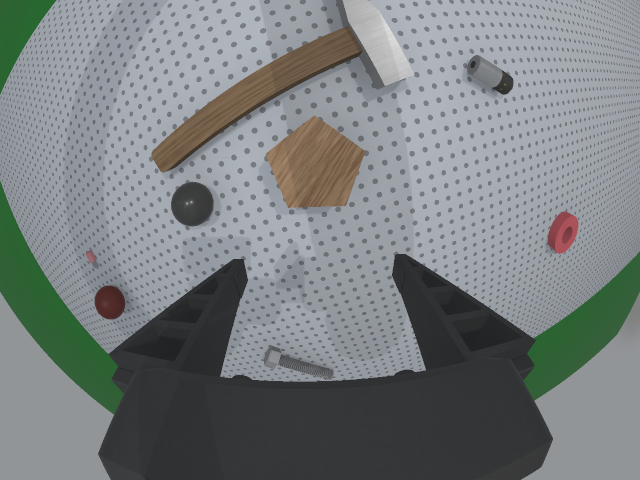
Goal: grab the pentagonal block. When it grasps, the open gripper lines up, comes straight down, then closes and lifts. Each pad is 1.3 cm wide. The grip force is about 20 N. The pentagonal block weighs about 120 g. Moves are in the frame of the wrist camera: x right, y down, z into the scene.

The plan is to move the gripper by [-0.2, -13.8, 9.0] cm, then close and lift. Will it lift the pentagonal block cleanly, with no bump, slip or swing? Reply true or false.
false

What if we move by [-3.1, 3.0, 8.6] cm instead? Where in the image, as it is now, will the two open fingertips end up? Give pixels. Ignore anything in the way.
[242, 291] and [327, 290]
